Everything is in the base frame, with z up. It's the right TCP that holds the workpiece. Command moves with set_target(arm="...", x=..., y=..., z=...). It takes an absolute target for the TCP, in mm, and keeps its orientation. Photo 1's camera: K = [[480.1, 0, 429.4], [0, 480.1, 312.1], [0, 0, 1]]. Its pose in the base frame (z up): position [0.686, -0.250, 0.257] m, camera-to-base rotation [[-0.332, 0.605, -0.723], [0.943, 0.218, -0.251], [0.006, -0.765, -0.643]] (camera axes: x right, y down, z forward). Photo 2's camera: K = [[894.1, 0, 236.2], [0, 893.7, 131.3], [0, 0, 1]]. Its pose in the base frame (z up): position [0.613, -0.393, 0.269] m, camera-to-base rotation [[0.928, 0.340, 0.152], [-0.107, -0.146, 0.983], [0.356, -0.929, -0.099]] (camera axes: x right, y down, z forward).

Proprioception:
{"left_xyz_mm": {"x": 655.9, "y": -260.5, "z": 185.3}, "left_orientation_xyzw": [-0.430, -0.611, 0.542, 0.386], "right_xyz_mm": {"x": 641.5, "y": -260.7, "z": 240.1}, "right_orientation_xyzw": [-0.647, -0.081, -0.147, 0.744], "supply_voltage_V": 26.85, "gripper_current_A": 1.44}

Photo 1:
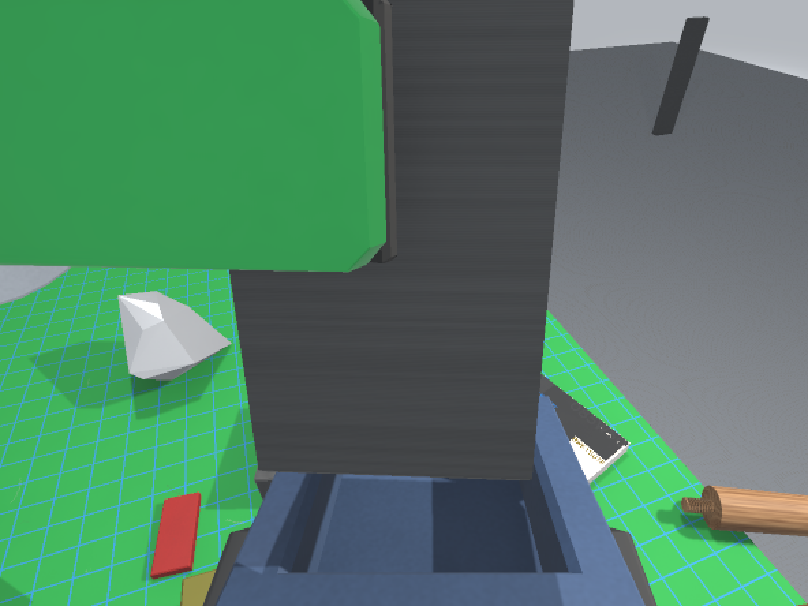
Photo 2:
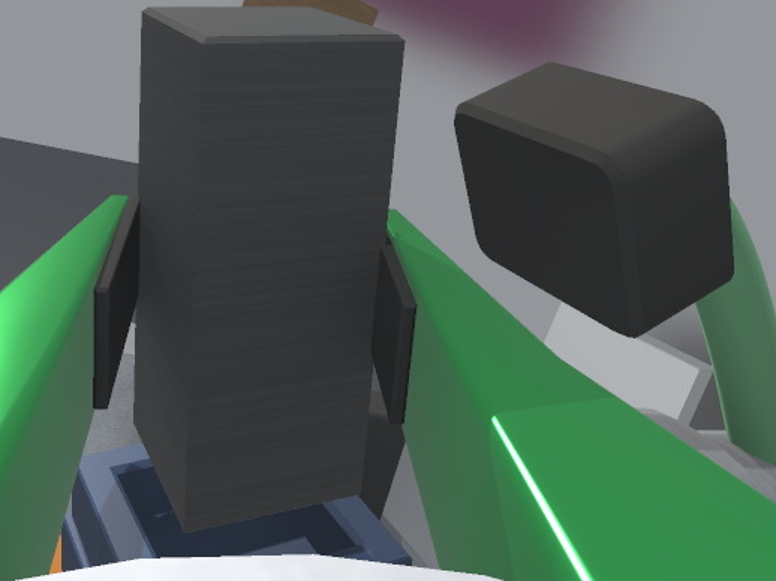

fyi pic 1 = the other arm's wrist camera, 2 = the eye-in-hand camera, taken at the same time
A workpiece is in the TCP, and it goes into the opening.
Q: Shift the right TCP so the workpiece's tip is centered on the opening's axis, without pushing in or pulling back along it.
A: set_target(arm="right", x=640.6, y=-258.0, z=240.1)

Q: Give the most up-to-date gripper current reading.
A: 1.44 A

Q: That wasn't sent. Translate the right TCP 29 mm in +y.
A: set_target(arm="right", x=641.5, y=-231.7, z=240.1)
